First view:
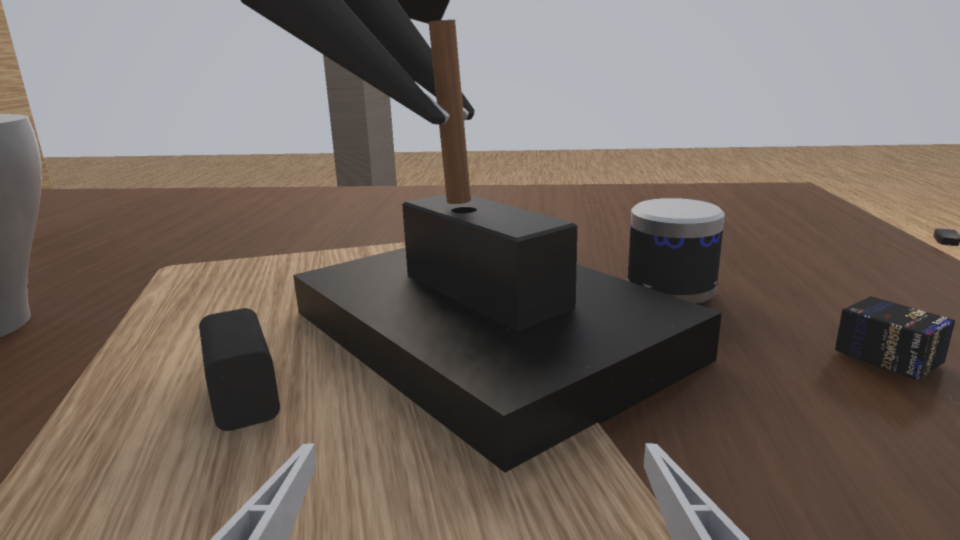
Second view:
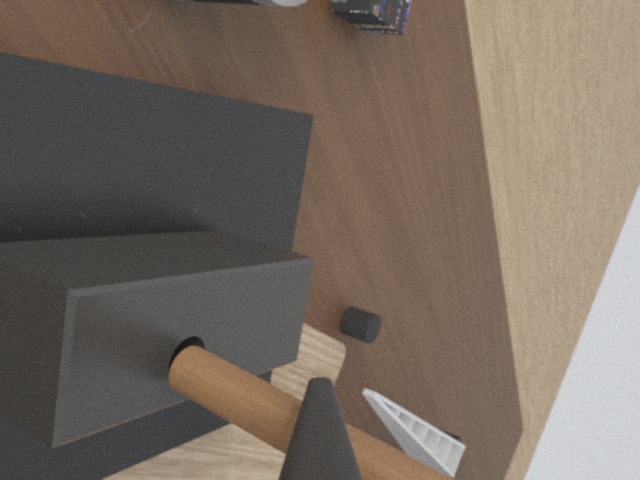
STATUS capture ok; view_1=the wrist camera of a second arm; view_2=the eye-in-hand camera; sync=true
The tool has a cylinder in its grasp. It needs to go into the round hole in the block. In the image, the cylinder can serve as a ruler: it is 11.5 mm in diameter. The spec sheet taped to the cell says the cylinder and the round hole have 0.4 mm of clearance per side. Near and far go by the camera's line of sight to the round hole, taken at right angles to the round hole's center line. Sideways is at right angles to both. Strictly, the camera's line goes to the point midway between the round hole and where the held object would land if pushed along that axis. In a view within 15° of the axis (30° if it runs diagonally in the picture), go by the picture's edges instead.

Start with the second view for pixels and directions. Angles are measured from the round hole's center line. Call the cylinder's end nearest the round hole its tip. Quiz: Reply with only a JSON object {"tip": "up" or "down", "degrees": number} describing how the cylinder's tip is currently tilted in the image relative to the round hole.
{"tip": "up", "degrees": 3}
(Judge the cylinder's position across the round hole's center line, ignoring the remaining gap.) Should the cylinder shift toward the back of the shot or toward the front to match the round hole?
Toward the back
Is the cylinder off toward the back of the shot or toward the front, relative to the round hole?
Toward the front
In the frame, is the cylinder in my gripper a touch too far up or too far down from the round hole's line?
down
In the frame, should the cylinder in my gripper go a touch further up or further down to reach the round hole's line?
up
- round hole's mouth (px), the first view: (463, 210)
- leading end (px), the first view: (458, 201)
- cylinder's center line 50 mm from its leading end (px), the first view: (448, 90)
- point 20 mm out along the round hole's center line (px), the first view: (462, 167)
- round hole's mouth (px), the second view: (187, 359)
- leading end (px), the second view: (187, 368)
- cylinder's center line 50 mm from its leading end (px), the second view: (360, 463)
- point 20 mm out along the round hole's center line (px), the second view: (248, 388)
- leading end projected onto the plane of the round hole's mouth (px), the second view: (176, 363)
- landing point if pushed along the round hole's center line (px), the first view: (459, 208)
